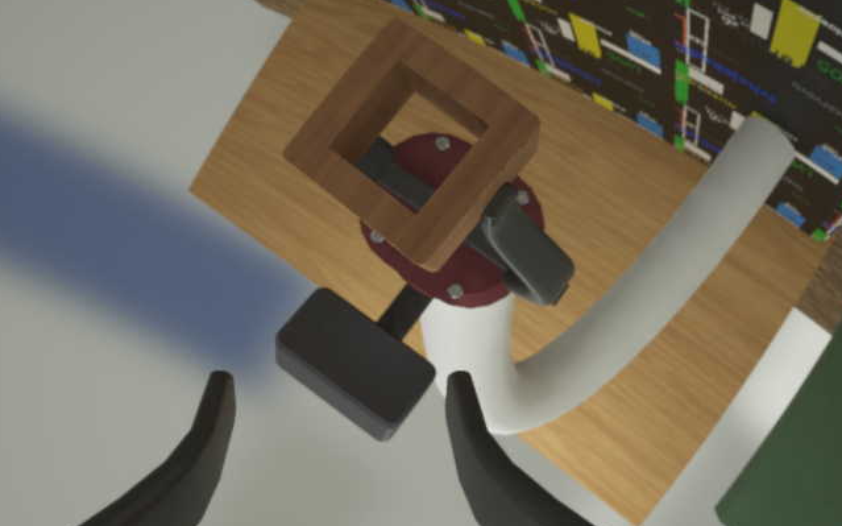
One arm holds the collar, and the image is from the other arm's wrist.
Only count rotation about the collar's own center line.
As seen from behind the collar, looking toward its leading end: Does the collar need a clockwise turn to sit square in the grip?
Yes
